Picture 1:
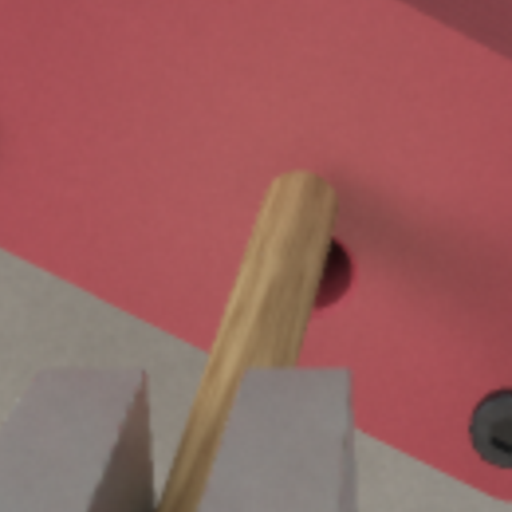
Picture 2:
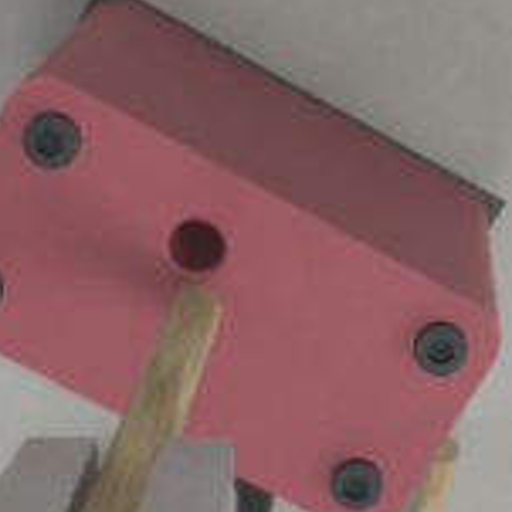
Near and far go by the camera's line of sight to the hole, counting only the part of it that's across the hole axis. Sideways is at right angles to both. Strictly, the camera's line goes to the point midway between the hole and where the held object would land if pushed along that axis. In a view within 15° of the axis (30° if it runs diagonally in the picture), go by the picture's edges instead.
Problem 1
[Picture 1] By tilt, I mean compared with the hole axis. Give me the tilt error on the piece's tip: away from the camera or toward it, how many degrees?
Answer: Toward the camera, 2°
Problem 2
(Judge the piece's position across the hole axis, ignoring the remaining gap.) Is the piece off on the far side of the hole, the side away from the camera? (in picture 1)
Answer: No
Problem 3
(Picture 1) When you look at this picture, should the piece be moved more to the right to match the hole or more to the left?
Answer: right
